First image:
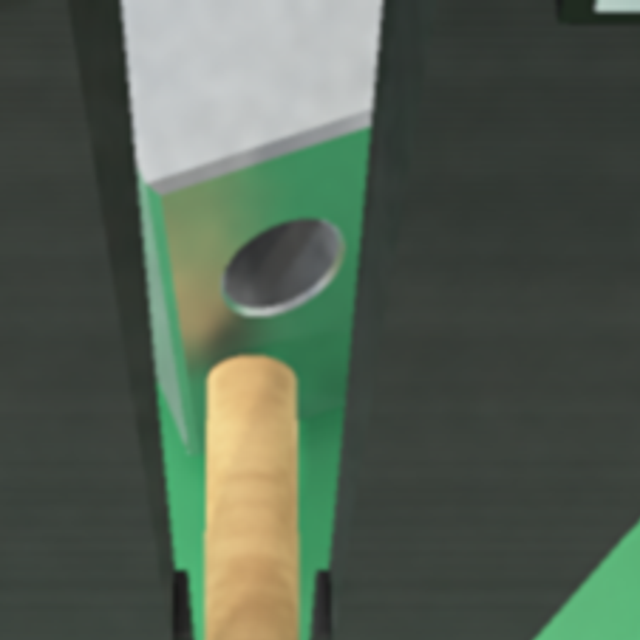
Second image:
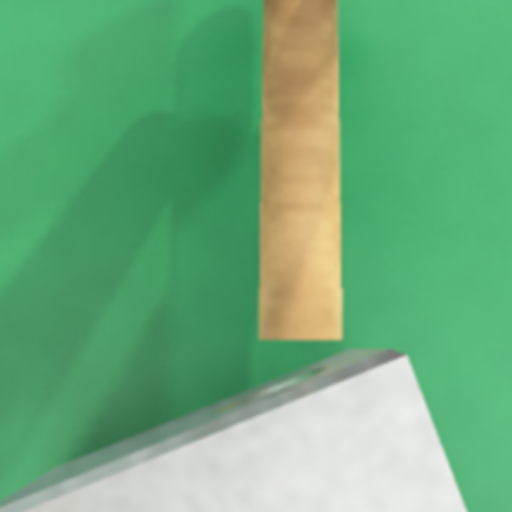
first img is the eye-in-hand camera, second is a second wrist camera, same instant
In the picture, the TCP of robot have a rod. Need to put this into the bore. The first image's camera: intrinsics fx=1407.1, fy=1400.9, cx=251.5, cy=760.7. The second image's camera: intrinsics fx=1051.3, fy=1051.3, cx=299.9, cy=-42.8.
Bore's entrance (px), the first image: (282, 269)
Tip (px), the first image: (252, 382)
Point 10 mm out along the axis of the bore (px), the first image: (319, 346)
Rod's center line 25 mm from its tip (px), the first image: (252, 590)
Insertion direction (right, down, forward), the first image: [-0.35, -0.88, 0.33]
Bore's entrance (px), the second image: (269, 390)
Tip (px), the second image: (300, 339)
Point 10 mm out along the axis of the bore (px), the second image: (237, 294)
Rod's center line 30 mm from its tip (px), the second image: (300, 83)
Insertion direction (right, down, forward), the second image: [0.35, 0.88, -0.31]
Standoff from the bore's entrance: 3.4 mm
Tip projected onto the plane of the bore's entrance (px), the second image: (310, 369)
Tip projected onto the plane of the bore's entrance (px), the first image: (241, 358)
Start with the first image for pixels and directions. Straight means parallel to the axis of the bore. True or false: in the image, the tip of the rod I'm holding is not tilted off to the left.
True
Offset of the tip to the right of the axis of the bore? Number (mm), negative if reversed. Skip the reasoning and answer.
-7.8
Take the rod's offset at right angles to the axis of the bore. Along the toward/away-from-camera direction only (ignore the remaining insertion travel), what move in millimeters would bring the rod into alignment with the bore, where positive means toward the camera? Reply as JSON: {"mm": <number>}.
{"mm": 10.7}
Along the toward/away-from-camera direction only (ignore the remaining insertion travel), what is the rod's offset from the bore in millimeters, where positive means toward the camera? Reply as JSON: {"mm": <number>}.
{"mm": -10.7}
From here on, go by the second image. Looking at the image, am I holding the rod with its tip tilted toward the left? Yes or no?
Yes
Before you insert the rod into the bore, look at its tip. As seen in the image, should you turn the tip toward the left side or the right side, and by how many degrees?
The right side, 20.5 degrees
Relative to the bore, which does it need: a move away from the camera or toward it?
toward
